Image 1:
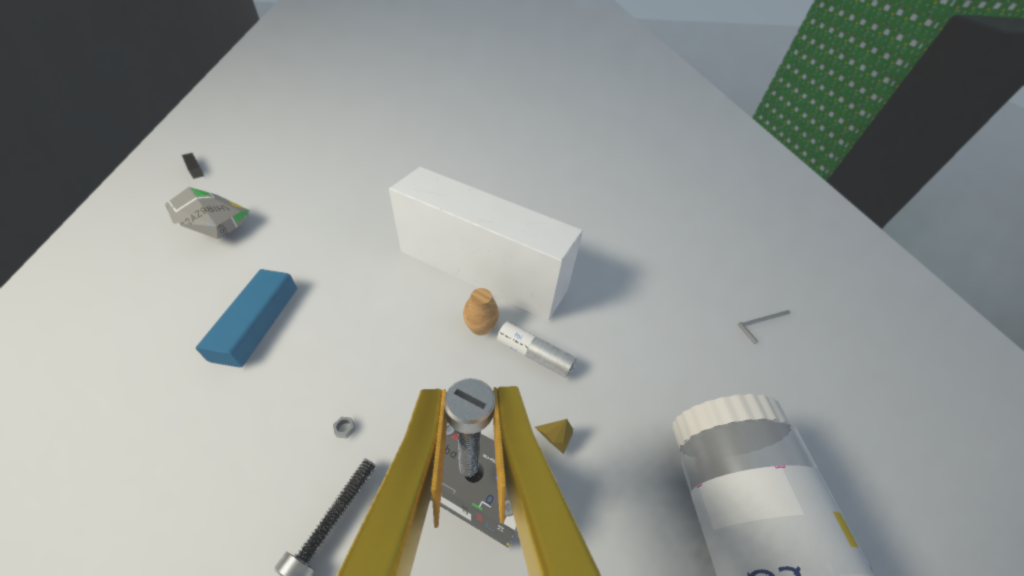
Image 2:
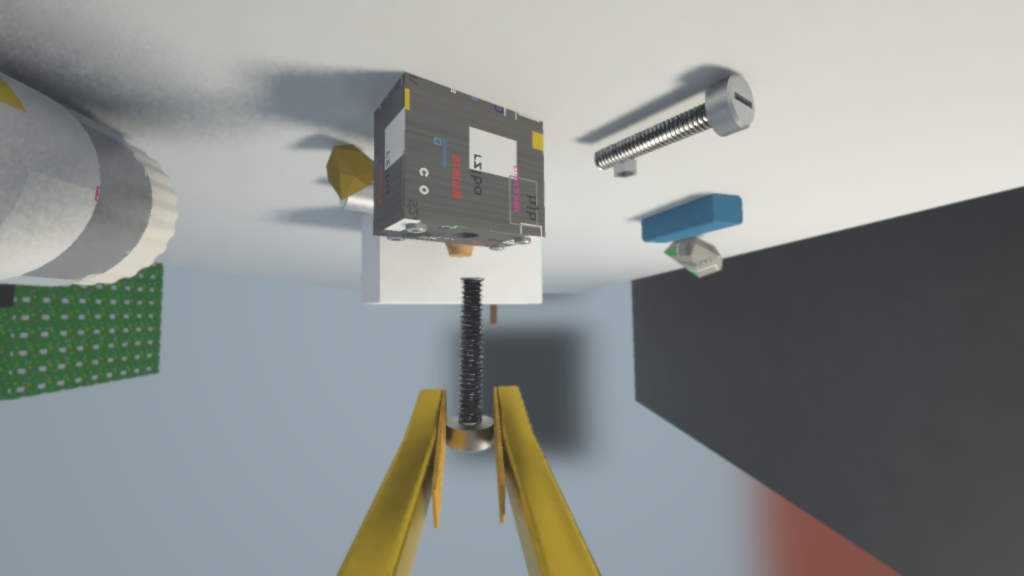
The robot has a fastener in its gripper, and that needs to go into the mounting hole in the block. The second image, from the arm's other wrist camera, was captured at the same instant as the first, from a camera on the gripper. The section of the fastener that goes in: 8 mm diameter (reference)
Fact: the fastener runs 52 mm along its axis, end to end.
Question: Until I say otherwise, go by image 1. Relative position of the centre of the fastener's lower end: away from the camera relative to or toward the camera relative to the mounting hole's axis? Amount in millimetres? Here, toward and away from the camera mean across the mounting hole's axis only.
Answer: 2.1 mm toward

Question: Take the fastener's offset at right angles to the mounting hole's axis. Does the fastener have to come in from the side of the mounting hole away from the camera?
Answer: No

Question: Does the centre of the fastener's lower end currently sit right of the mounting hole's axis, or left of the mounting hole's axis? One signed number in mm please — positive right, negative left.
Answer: -2.1

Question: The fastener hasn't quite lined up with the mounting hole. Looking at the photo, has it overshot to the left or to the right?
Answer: It has overshot to the left.

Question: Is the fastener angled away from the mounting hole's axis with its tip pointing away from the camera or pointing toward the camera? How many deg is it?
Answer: 3° toward

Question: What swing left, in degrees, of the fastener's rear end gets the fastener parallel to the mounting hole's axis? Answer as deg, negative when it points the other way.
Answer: 1
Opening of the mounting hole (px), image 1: (473,471)
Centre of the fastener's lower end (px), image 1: (468,466)
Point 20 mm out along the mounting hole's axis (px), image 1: (473,455)
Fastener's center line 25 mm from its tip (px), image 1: (469,438)
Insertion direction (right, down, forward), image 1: [-0.07, 0.67, 0.74]
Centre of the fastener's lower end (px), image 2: (472,277)
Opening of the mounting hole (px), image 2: (465,235)
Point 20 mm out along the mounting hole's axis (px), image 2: (465,297)
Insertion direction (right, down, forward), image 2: [-0.01, -1.00, 0.06]
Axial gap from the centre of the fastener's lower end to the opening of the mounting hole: 14.0 mm
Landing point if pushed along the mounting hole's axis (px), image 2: (471,234)
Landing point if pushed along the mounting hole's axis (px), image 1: (469,477)
